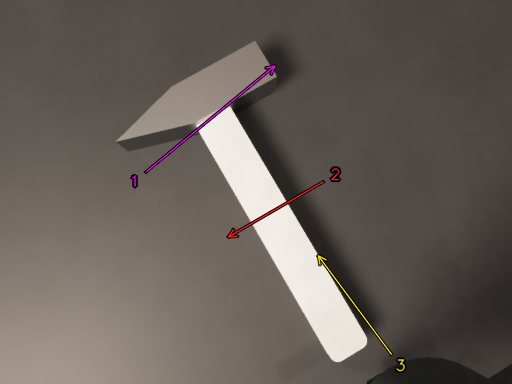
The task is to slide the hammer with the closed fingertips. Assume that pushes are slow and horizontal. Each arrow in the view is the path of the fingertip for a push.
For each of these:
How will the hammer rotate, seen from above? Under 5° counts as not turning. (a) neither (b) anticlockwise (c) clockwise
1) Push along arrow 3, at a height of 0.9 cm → a
